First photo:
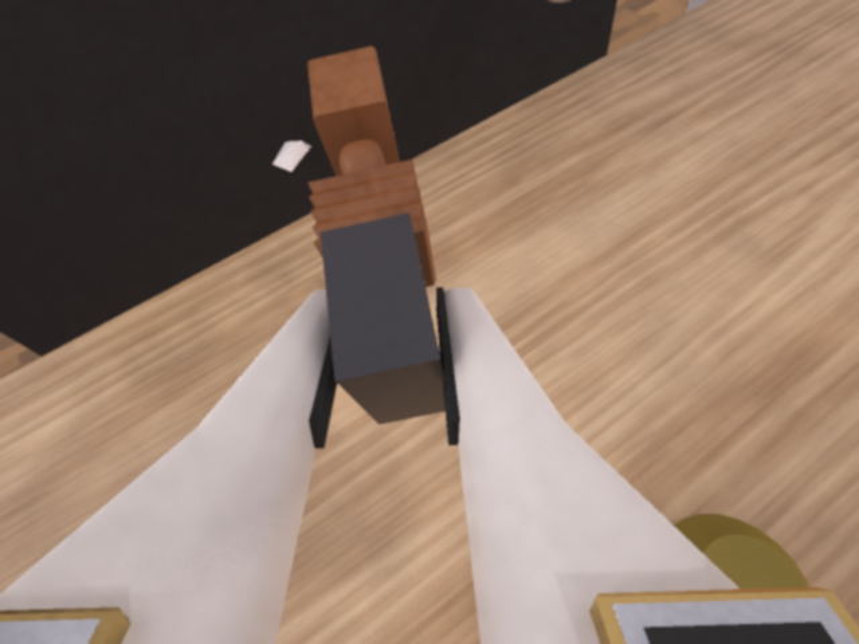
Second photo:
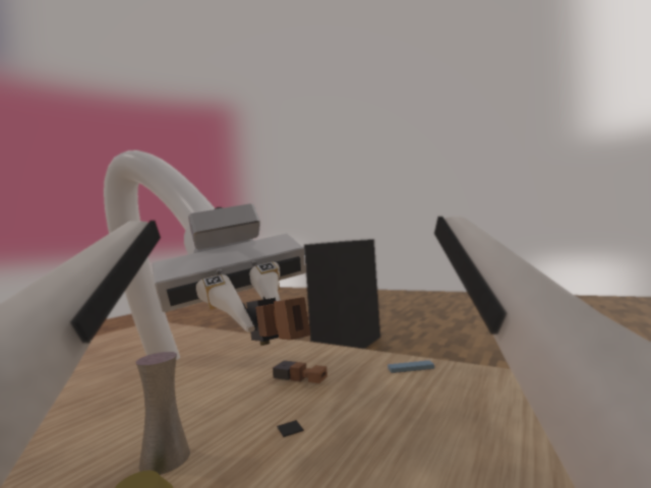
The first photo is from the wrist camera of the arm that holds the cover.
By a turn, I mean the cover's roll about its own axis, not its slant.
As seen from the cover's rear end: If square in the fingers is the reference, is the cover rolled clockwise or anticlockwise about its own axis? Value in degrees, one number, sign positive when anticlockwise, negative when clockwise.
7
